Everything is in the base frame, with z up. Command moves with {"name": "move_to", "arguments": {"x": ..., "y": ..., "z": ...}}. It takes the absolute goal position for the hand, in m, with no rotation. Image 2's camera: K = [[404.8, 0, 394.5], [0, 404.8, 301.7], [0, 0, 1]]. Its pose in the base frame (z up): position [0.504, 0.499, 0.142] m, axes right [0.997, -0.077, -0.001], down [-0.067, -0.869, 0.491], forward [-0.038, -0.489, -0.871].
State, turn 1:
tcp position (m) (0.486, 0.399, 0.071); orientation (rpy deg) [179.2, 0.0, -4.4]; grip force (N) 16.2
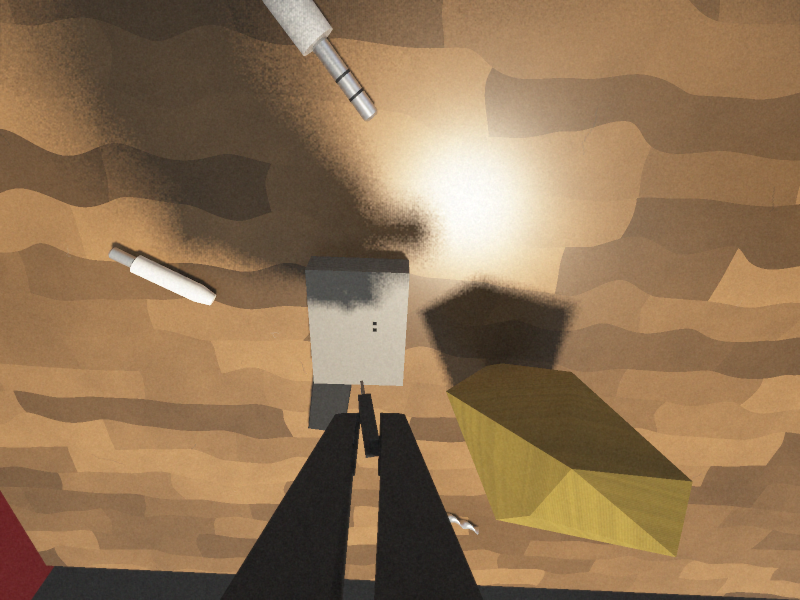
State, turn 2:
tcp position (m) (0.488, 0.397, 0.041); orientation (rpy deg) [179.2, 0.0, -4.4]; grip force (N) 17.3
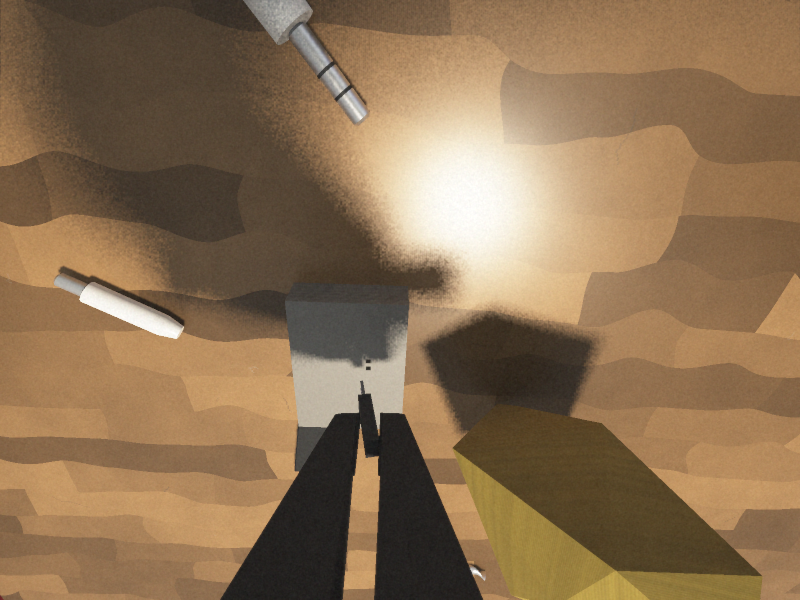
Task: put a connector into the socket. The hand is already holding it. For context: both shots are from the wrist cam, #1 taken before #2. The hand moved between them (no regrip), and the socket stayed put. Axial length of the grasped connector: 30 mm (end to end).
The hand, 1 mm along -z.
{"name": "move_to", "arguments": {"x": 0.488, "y": 0.397, "z": 0.040}}
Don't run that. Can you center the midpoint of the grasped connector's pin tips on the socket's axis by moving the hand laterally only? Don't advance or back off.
{"name": "move_to", "arguments": {"x": 0.490, "y": 0.398, "z": 0.041}}
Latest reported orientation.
[179.2, 0.0, -4.4]
